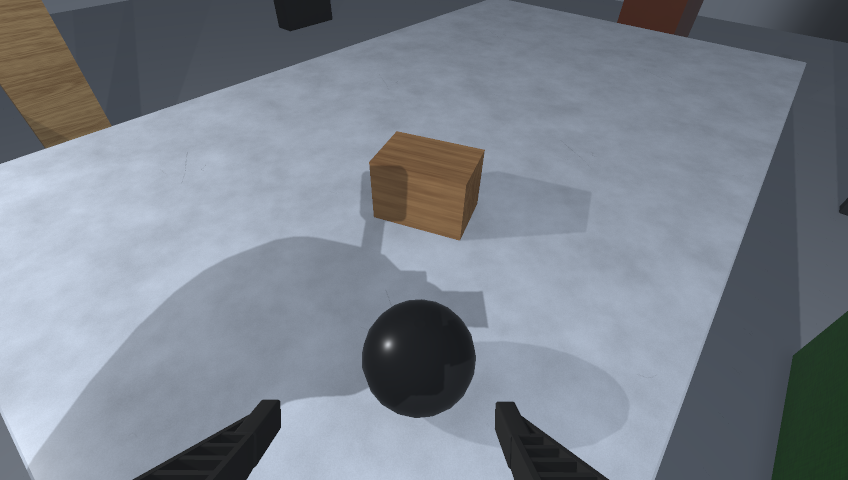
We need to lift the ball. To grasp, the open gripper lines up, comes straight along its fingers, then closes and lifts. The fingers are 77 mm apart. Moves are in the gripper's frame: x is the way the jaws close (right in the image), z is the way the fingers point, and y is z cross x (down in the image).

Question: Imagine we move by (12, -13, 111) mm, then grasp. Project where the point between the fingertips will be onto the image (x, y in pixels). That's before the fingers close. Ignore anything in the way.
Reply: (420, 309)

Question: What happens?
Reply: It slips out of the fingers as they lift.

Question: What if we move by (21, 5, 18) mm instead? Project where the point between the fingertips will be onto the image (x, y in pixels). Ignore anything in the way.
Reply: (444, 405)

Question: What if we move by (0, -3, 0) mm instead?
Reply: (388, 407)

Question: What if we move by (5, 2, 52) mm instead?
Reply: (406, 366)
